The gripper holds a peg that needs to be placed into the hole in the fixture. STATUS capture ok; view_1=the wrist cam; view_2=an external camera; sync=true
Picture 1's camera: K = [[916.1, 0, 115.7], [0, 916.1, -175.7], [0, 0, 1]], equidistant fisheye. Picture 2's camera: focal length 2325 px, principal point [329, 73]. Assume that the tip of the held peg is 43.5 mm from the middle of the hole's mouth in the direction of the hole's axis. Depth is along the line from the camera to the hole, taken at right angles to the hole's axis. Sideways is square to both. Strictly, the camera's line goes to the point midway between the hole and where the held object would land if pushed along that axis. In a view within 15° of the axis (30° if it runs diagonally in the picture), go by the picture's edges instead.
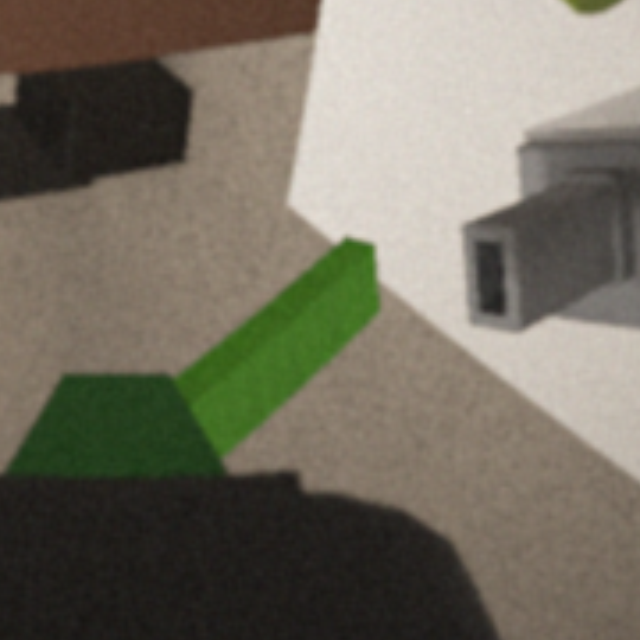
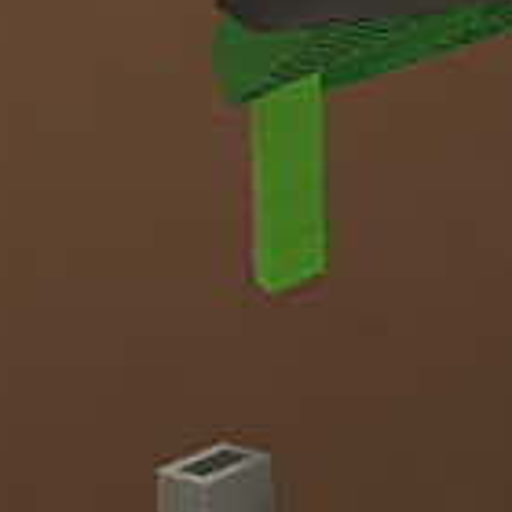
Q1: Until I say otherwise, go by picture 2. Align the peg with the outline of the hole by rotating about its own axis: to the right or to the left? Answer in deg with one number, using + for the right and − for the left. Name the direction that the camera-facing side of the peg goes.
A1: +15
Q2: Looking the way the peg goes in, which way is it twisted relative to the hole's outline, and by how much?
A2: Clockwise, 15°
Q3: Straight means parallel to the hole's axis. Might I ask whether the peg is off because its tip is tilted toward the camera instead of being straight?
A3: No
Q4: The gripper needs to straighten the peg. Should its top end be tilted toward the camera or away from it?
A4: away
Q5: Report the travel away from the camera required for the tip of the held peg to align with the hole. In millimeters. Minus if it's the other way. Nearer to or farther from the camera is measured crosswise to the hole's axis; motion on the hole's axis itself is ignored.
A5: -5
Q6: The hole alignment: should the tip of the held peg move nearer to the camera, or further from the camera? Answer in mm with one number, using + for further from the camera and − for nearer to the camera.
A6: -5
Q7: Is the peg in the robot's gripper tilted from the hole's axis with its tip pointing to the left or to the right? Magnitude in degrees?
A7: Right, 1°
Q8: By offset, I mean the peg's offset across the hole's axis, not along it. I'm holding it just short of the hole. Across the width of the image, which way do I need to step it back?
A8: To the left.
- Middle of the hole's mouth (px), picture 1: [490, 278]
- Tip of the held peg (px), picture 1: [364, 272]
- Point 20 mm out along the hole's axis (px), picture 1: [424, 308]
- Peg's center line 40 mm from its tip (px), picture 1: [213, 407]
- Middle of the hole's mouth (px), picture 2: [214, 463]
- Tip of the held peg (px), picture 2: [289, 277]
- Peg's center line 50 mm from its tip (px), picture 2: [285, 96]
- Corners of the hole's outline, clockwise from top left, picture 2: [176, 469], [225, 449], [251, 456], [203, 477]
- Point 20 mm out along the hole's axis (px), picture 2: [212, 382]
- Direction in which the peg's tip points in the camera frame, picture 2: [0.01, 0.86, 0.50]
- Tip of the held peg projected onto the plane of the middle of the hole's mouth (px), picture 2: [293, 453]
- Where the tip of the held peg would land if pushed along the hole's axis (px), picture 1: [523, 209]
